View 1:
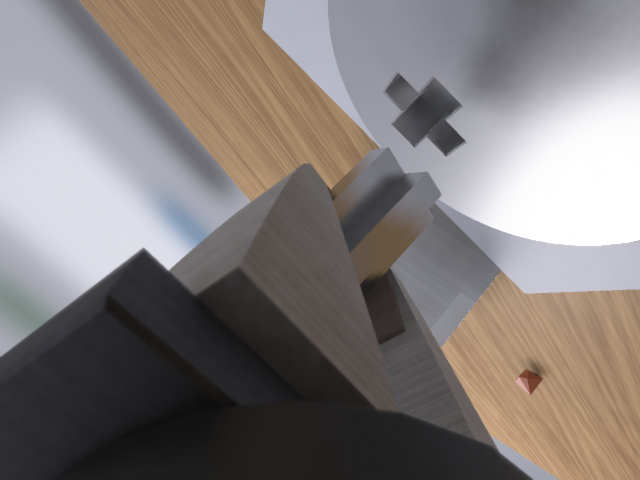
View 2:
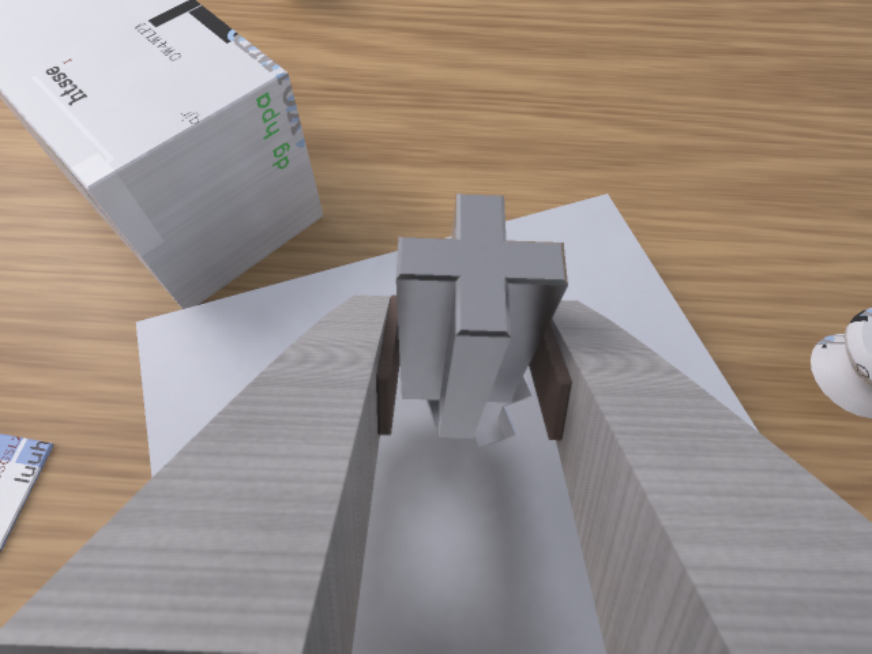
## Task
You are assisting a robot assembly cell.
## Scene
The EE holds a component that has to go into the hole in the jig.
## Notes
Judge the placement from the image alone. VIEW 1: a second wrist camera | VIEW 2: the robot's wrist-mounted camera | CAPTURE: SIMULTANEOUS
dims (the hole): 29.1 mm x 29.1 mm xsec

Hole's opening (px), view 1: (422, 115)
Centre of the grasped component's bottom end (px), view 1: (403, 183)
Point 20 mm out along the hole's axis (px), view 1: (382, 156)
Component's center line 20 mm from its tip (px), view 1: (359, 230)
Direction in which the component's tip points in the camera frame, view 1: [0.68, -0.68, 0.27]
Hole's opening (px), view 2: (478, 393)
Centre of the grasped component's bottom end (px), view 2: (455, 386)
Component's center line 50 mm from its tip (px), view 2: (477, 278)
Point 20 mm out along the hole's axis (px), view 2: (486, 365)
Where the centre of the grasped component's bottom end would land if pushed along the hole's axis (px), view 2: (451, 416)
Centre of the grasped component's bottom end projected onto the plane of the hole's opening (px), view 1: (451, 133)
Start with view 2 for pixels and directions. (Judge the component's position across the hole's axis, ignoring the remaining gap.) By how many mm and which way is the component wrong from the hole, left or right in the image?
6.3 mm left
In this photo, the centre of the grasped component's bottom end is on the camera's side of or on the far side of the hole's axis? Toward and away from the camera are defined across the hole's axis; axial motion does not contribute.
Camera's side
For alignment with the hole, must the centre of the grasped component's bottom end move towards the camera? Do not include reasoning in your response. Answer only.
No
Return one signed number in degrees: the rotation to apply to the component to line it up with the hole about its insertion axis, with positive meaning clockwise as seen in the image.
-20
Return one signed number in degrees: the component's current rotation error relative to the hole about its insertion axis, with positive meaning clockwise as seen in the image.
20
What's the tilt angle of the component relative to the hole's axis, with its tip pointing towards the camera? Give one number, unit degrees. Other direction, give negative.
0
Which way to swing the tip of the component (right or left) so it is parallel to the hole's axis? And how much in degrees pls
Right, 1°
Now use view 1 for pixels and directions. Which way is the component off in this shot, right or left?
It's off to the right.
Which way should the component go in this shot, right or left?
It should go left.
